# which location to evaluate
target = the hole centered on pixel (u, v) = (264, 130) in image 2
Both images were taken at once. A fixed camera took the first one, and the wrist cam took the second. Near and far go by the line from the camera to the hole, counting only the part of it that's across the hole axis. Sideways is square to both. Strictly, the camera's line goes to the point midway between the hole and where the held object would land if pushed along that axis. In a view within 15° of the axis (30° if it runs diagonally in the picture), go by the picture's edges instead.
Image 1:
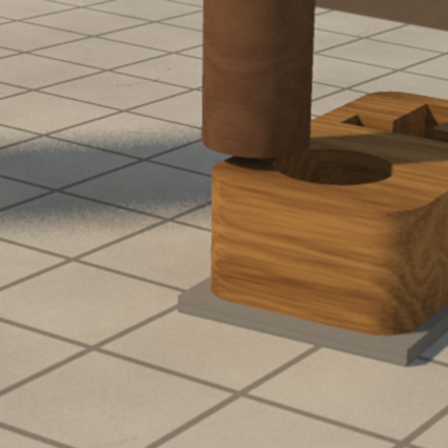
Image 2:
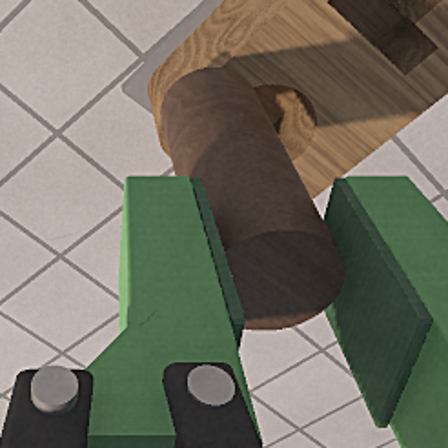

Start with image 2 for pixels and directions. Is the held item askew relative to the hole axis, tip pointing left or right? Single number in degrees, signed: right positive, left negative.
0.0
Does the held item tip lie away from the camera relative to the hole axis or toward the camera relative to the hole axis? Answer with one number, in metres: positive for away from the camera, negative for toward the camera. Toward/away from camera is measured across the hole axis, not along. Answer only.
-0.0122
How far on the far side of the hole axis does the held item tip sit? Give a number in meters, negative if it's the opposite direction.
-0.0122
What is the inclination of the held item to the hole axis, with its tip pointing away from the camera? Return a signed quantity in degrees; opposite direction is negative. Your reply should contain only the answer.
0.0
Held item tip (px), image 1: [256, 142]
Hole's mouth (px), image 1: [334, 166]
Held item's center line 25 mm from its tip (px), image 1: [259, 7]
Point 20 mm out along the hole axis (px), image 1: [339, 59]
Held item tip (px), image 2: [208, 110]
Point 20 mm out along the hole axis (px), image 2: [291, 184]
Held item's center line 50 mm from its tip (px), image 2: [274, 281]
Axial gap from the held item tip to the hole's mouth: 0.0028 m
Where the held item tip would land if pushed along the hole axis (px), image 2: [205, 103]
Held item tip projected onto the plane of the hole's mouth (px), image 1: [255, 156]
